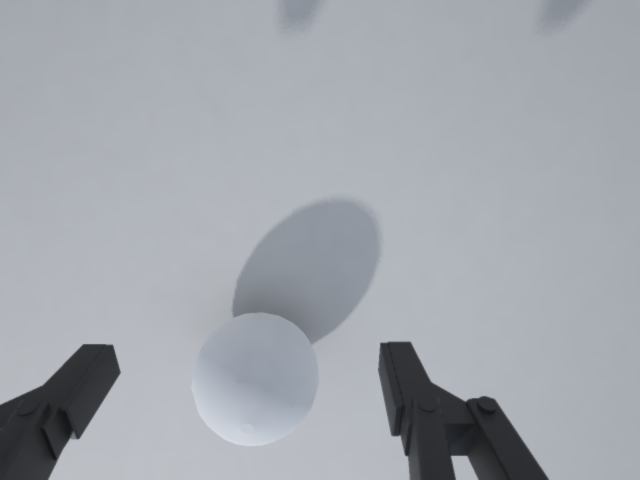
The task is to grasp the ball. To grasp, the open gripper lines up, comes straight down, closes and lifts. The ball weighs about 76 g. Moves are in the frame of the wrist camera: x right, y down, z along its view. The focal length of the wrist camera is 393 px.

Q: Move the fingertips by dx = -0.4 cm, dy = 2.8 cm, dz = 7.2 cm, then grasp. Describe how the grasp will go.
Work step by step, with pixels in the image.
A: Open fingertips: (182, 371) and (349, 369)
Their height above the table: 3.0 cm
Way in: clear.
The fingers overlap it by 3.3 cm from their tips.
Width at the pads: 6.2 cm
Once gripped, the pads press on it head-on.
Weight: about 76 g
Center of mass: (257, 375), 0.2 cm horizontally from the middle of where it's gripped
The pads can hold that.
Answer: It's held firmly, and lifts cleanly.
